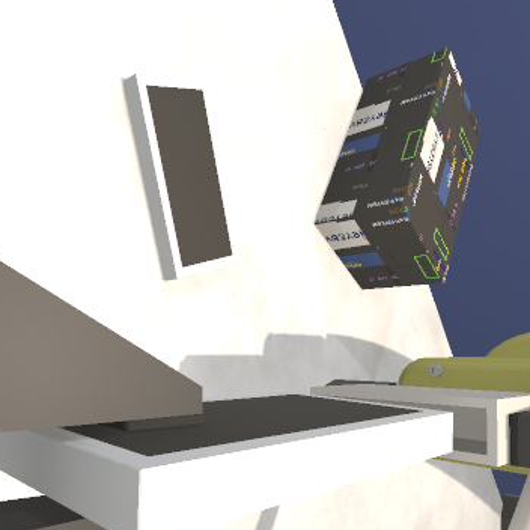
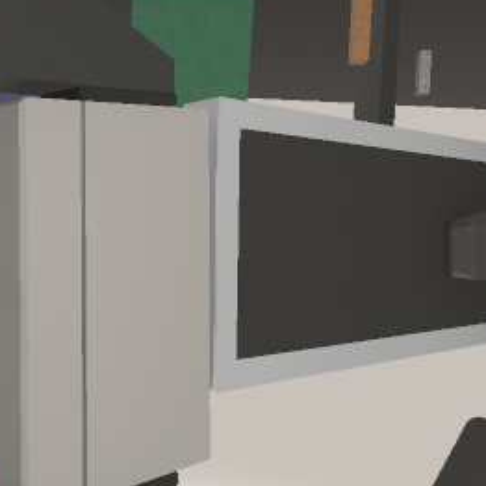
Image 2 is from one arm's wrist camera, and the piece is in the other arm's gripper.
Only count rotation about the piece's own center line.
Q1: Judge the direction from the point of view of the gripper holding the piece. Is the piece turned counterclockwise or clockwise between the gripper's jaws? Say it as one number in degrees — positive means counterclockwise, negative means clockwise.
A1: -2.5

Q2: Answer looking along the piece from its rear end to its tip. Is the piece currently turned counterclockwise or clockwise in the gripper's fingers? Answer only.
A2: Clockwise

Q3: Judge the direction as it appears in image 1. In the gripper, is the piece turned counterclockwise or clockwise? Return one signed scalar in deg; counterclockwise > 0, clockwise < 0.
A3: -2.5

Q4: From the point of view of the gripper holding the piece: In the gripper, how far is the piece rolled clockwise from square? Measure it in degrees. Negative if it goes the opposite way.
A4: 2.5
